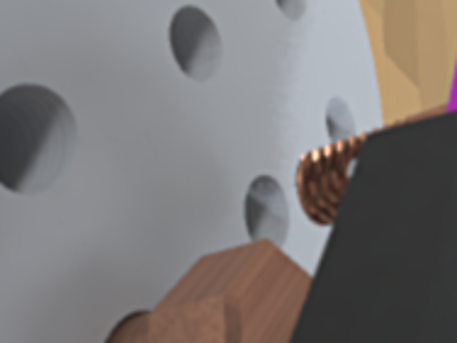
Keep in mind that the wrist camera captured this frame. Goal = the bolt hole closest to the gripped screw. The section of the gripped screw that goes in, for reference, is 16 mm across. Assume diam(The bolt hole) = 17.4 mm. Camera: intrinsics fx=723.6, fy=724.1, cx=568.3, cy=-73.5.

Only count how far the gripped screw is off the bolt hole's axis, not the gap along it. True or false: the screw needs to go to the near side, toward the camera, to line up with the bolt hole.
False

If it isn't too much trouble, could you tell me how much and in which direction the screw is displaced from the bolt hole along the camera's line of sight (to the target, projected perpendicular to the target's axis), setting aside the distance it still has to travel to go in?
13 mm toward the camera

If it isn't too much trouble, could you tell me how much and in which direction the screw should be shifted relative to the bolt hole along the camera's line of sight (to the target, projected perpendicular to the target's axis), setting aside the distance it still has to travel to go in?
13 mm away from the camera
